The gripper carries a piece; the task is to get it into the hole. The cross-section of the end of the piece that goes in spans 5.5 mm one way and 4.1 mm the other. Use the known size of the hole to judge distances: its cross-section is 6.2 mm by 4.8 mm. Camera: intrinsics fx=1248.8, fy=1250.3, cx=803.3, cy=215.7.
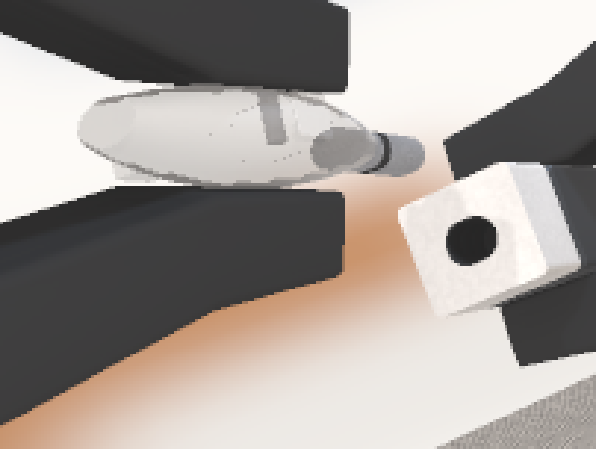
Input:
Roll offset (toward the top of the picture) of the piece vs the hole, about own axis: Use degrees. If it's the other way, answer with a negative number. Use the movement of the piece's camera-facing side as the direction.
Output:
-5
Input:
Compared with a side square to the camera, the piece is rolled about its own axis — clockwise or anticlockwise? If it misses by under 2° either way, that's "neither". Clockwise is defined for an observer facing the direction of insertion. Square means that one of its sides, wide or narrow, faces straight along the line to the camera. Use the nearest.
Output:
Anticlockwise
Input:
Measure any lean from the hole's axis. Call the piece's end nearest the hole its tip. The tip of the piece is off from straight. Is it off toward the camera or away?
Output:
toward
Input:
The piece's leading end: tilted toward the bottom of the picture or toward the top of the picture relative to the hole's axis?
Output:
Down
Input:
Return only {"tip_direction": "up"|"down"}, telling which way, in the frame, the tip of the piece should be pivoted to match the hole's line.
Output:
{"tip_direction": "up"}
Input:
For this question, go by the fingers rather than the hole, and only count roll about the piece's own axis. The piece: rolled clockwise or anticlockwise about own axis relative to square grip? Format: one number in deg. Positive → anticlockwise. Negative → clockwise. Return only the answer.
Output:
20
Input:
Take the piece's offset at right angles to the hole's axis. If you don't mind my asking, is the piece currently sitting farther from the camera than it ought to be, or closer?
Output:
farther
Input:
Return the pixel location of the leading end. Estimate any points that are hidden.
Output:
x=406, y=157
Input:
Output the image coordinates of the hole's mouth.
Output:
x=471, y=240
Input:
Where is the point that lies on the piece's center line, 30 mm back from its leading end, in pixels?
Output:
x=189, y=132
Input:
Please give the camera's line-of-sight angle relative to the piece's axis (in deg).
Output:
39°
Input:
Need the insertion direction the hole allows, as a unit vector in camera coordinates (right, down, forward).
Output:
[0.22, -0.02, 0.97]
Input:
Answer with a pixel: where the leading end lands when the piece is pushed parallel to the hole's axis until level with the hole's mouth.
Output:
x=435, y=158
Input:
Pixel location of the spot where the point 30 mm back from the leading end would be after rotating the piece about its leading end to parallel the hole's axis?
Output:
x=227, y=147
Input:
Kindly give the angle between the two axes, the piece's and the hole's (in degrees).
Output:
8°
